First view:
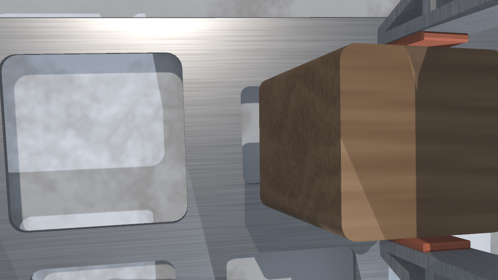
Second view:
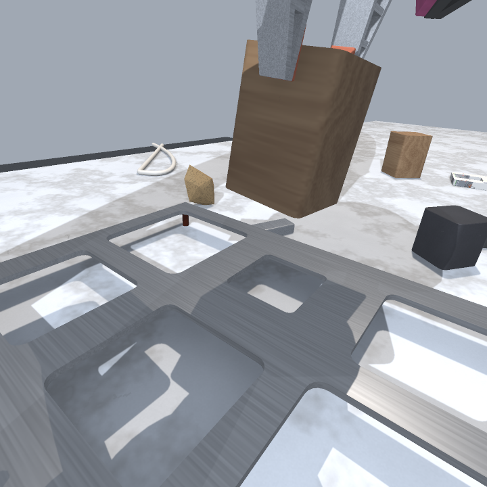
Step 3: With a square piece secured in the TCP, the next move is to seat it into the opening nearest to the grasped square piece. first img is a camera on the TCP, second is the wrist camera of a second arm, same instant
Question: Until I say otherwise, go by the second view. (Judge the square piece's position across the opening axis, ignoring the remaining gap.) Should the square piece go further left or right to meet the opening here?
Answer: right
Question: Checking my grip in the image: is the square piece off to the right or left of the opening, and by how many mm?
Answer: Left, 1.6 mm
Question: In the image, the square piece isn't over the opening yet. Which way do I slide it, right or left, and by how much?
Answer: Right, 1.6 mm
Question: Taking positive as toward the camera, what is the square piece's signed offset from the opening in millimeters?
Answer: -0.9 mm
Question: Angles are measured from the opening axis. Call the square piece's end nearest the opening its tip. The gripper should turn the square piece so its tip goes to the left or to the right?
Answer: So the tip goes to the right.
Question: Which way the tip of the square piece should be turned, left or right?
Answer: It should be turned to the right.
